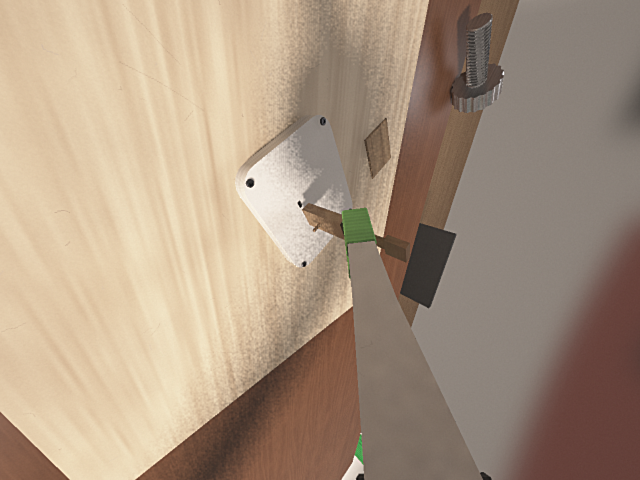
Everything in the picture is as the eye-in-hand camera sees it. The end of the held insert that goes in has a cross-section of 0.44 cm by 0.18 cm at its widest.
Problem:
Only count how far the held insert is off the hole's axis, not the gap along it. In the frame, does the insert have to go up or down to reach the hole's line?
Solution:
It has to go up in the frame.
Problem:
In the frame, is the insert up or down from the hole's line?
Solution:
It's down from the line in the frame.
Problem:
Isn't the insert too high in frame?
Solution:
No
